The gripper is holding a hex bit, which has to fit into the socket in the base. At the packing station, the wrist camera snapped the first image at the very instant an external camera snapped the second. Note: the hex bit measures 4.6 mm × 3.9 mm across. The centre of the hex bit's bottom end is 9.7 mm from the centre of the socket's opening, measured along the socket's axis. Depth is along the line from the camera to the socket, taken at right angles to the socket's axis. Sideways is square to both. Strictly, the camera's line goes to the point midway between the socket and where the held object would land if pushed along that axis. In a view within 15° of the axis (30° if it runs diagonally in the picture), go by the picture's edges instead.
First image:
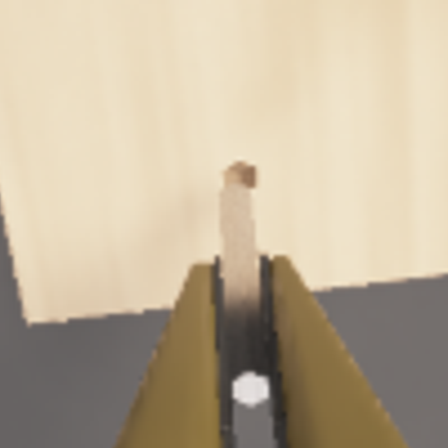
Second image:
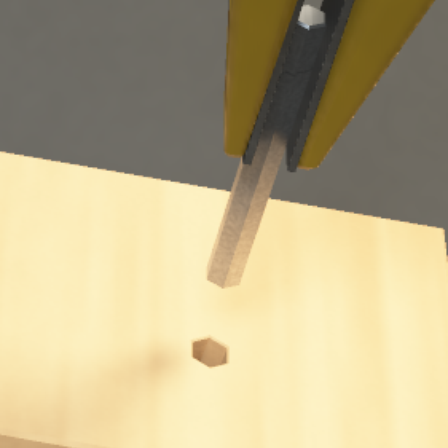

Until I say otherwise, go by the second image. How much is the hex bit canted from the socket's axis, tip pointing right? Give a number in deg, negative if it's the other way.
3
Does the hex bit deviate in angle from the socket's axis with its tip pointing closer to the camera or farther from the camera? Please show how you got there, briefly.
If it were straight, the hex bit would be seen about 47° from end-on
It's seen about 50° from end-on
Its tail end leans 50 - 47 = 3° farther from the camera, so its tip points closer to the camera
=> closer
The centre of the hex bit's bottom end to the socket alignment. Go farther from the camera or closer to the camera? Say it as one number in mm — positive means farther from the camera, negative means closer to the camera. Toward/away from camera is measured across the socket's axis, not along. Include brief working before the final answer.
The second image: tip at (222, 277), socket at (210, 351)
The first image: tip at (235, 197), socket at (240, 178)
Let g be the gap along the axis, d the offset away from the second image's camera, and s the offset to the right in the second image
s ≈ -1.9 mm
In the second image it looks 8.9 mm out along the axis: 0.71 g + 0.7 d = 8.9
In the first image it looks 2.2 mm out along the axis: 0.51 g - 0.82 d + 0.26 s = 2.2
Solving: g = 9.8 mm, d = 2.8 mm
=> -2.8
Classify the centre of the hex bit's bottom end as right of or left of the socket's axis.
left
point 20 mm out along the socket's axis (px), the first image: (253, 266)
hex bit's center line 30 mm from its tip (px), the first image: (246, 337)
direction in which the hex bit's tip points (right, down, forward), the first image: [-0.06, -0.52, 0.85]
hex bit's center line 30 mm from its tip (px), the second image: (286, 81)
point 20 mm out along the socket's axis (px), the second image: (255, 238)
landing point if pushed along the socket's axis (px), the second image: (201, 330)
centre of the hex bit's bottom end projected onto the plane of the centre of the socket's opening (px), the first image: (229, 157)
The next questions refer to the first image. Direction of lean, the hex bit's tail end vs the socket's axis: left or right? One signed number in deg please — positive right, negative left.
-2
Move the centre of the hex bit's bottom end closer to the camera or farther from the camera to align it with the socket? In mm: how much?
farther, 3.3 mm
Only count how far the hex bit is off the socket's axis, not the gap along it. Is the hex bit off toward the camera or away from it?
toward
